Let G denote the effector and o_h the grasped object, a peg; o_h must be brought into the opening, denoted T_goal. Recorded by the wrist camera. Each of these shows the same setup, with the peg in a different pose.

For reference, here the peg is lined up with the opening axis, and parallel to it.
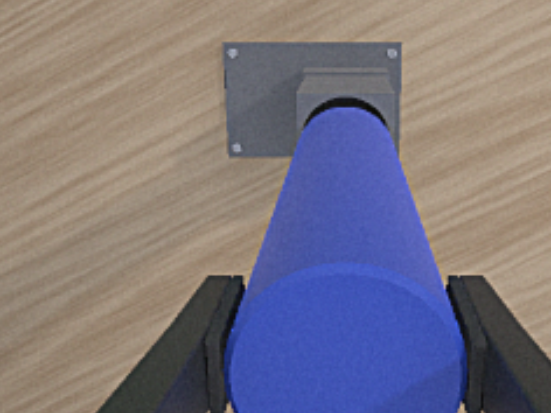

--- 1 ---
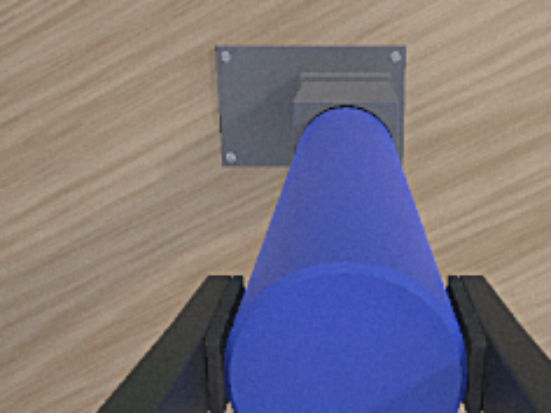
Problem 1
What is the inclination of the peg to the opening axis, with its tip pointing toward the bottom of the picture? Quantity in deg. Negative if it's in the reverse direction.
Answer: 0

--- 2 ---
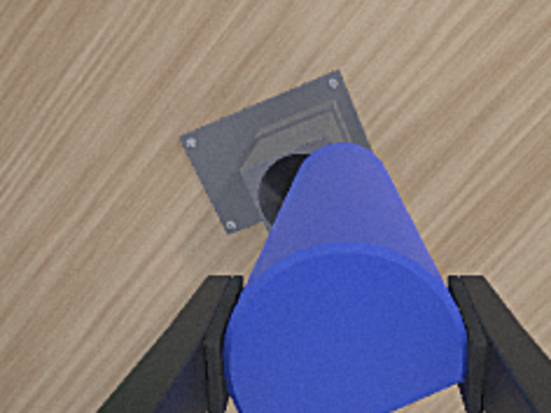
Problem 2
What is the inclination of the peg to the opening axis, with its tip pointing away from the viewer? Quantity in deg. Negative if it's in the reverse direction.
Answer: 6

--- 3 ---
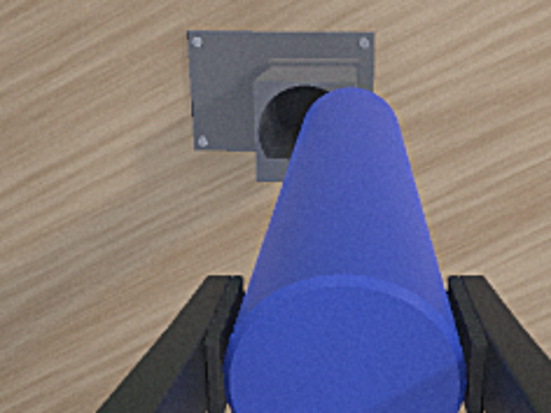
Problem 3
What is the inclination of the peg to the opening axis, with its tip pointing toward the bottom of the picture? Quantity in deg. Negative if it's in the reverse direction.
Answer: -3

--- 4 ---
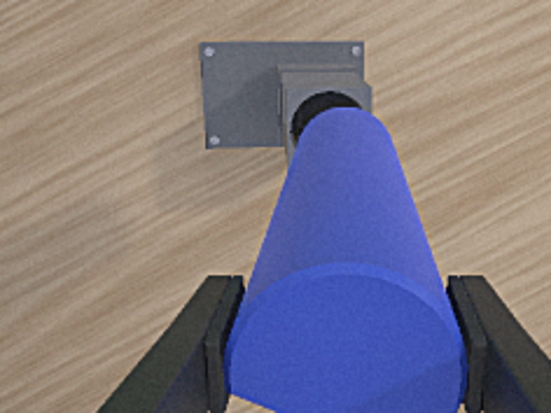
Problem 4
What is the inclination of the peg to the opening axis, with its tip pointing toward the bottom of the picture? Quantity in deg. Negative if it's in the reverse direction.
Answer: 1

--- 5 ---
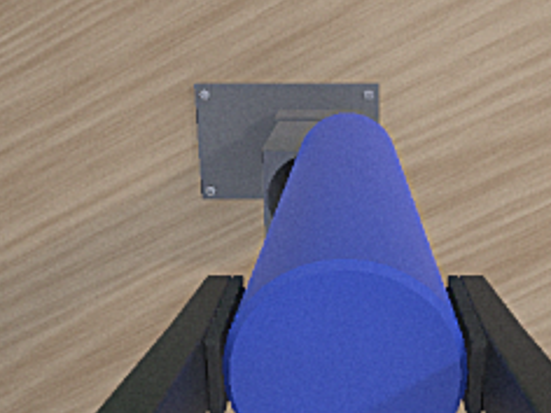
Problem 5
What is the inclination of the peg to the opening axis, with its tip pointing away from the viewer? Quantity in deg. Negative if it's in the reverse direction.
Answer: 1

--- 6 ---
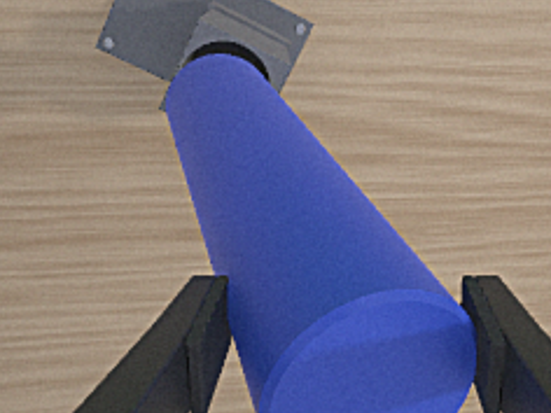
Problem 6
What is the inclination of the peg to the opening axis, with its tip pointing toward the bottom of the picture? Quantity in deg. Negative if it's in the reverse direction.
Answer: -6

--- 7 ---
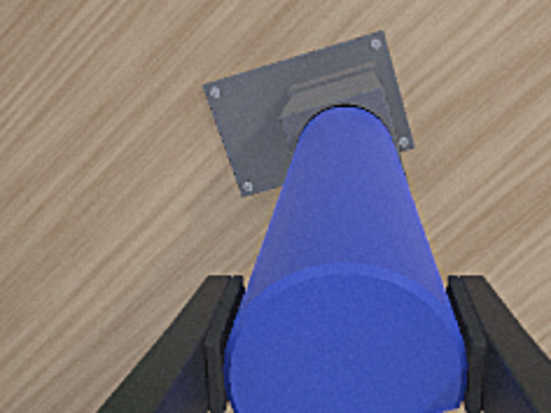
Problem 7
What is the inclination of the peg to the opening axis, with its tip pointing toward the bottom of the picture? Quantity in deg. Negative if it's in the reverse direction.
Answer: 0
